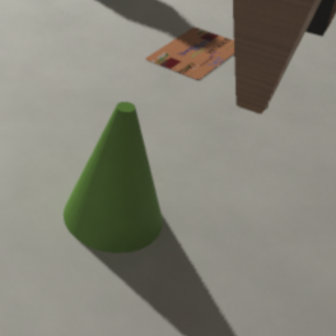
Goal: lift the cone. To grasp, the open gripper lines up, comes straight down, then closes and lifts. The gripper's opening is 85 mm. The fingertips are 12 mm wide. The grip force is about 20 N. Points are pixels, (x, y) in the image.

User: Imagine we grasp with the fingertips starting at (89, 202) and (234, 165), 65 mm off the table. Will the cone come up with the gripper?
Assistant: No.
